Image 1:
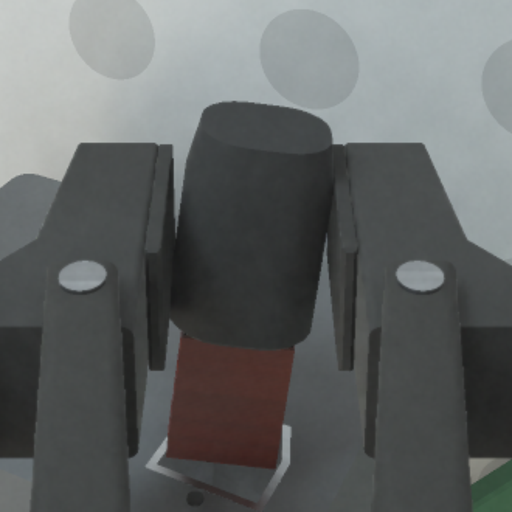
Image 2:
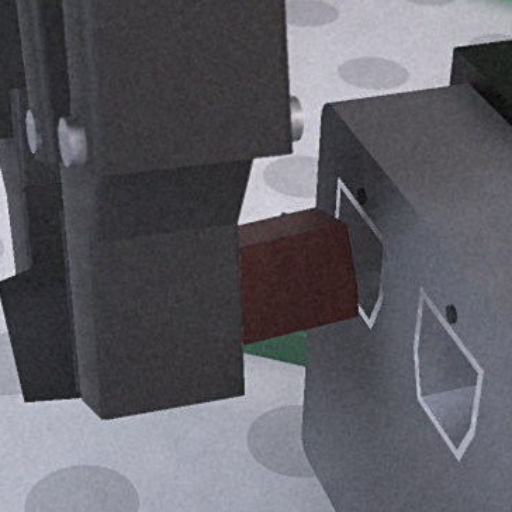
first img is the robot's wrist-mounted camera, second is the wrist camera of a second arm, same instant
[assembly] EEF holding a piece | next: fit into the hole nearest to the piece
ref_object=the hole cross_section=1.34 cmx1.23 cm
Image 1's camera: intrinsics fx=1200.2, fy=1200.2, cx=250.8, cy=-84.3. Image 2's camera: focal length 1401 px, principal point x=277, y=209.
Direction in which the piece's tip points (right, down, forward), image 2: [0.95, -0.22, 0.20]

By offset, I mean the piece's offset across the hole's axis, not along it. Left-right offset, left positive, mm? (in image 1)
1 mm

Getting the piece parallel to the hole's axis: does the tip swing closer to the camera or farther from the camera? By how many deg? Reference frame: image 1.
5° farther

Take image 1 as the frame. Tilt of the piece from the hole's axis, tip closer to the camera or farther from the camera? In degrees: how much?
5° closer
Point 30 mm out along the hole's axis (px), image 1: x=237, y=238

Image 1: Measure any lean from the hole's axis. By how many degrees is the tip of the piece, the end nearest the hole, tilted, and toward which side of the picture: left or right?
5° to the left

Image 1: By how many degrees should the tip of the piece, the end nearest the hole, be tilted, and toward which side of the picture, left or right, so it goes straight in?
5° to the right

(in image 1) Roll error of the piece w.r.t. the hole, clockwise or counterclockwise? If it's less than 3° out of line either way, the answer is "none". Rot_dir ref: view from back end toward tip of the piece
Counterclockwise
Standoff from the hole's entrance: 3 mm
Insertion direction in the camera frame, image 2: [0.94, -0.15, 0.30]
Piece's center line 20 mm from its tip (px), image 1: x=243, y=285
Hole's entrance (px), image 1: x=228, y=449
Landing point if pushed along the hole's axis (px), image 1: x=220, y=450
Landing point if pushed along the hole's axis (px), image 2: x=361, y=257
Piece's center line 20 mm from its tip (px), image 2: x=180, y=300
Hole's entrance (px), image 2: x=358, y=257
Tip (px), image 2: x=340, y=261
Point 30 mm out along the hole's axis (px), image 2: x=120, y=299
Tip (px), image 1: x=221, y=431
